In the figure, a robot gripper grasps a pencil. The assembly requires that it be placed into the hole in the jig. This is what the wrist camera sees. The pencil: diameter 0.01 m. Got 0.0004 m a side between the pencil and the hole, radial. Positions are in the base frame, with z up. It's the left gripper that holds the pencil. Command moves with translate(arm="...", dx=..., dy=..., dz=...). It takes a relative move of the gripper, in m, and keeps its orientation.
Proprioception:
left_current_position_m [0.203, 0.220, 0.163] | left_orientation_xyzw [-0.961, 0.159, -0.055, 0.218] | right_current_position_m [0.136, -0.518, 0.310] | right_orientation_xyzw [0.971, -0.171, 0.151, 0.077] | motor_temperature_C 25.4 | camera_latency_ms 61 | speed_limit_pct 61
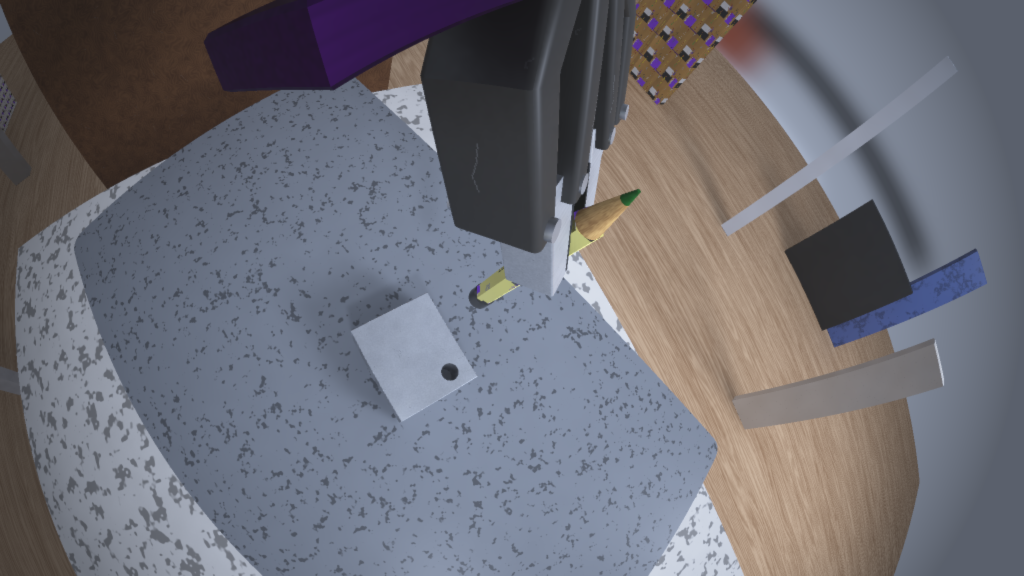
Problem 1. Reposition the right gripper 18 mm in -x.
translate(arm="right", dx=-0.018, dy=0.000, dz=0.000)
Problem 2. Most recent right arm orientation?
[0.971, -0.171, 0.151, 0.077]
